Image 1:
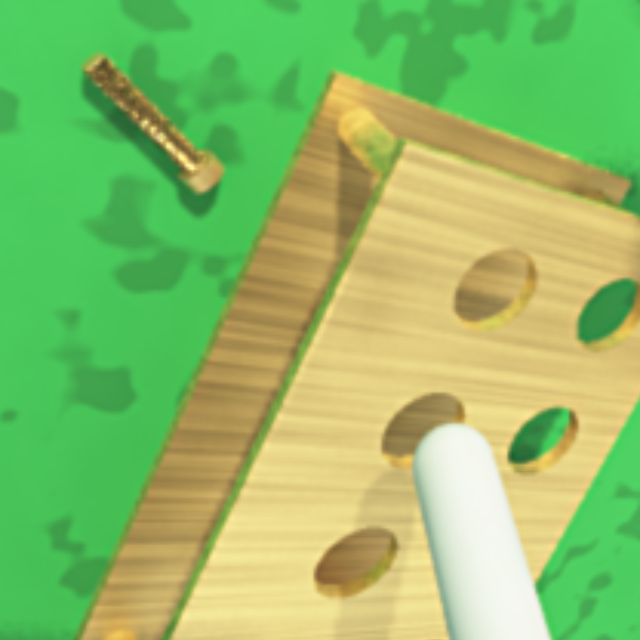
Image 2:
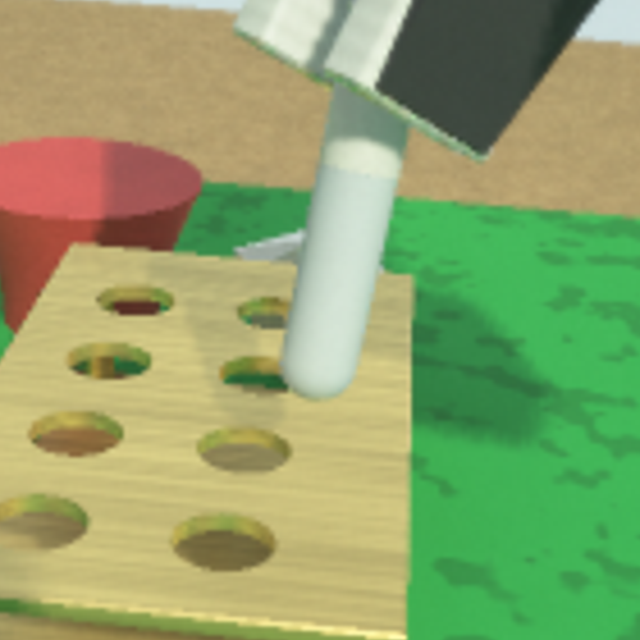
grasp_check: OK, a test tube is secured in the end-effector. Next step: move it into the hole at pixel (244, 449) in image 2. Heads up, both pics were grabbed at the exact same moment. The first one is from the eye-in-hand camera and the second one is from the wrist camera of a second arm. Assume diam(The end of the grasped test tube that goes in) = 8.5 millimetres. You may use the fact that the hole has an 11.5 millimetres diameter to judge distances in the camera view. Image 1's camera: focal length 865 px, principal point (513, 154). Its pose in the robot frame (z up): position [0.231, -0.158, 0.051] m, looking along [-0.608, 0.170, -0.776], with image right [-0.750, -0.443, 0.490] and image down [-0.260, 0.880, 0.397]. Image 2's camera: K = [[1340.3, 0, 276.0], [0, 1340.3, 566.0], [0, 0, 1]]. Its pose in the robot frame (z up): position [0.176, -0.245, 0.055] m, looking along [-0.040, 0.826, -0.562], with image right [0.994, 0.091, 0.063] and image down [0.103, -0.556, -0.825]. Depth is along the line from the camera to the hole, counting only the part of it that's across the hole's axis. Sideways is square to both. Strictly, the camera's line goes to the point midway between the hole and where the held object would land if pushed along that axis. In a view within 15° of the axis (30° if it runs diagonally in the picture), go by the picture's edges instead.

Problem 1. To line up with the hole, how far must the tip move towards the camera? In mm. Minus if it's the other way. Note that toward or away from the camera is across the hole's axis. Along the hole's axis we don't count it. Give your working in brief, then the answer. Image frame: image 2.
Image 2: tip at (310, 398), hole at (244, 449)
Image 1: tip at (444, 433), hole at (424, 431)
Let g be the gap along the axis, d the offset away from image 2's camera, and s the offset to the right in image 2
s ≈ 7.2 mm
In image 2 it looks 6.0 mm out along the axis: 0.87 g + 0.49 d - 0.01 s = 6.0
In image 1 it looks 1.7 mm across the axis (right is positive): -0.74 d - 0.67 s = 1.7
Solving: g = 11.9 mm, d = -8.8 mm
Answer: -8.8
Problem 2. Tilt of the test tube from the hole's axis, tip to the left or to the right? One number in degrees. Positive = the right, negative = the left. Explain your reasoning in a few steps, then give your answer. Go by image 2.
Tip at (310, 398)
20 mm back along its center line: (349, 215)
If it were straight, that would be at (326, 222)
The difference has a component of 24.0 px to the right
At about 9.67 px/mm, that's 24.0 / 9.67 = 2.5 mm
Its back end leans asin(2.5 / 20) = 7° that way, so its tip points to the left
Answer: -7
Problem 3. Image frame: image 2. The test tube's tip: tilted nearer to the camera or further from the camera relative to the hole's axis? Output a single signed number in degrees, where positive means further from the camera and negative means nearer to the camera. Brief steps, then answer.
If it were straight, the test tube would be seen about 63° from end-on
It's seen about 77° from end-on
Its back end leans 77 - 63 = 14° further from the camera, so its tip points nearer to the camera
Answer: -14
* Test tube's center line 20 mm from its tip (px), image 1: (493, 617)
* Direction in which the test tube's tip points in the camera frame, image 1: [-0.28, -0.57, 0.77]
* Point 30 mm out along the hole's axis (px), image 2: (258, 206)
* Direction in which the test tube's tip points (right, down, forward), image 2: [-0.19, 0.92, 0.34]
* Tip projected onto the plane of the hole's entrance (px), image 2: (302, 491)
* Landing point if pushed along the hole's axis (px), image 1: (401, 368)
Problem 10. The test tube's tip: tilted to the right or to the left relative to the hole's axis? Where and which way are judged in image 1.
Right
